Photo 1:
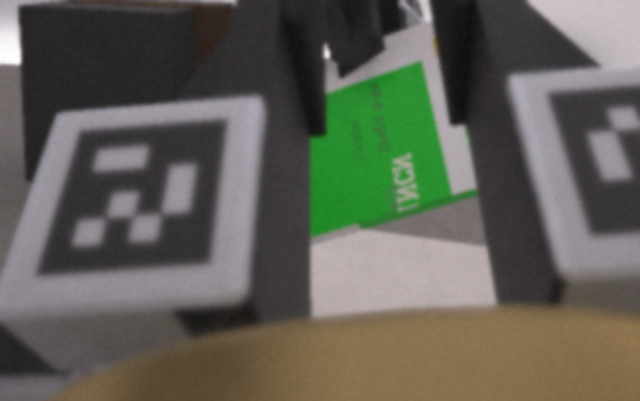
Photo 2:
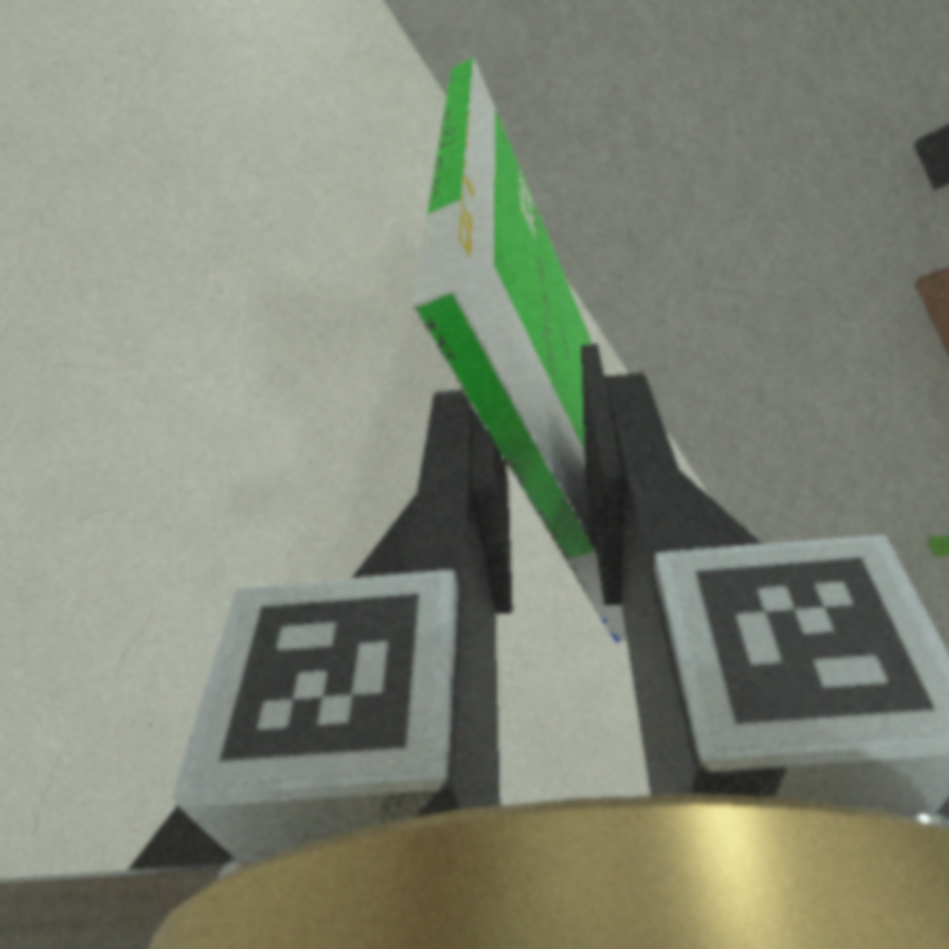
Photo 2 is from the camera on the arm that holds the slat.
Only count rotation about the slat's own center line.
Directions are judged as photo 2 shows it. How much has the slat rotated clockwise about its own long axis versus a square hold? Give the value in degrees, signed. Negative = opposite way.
-18
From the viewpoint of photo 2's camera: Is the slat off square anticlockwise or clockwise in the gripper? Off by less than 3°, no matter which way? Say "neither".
anticlockwise
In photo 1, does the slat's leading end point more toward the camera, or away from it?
toward
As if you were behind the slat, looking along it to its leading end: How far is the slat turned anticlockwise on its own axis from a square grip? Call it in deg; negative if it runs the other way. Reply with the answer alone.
18
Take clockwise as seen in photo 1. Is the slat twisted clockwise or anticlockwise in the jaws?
clockwise
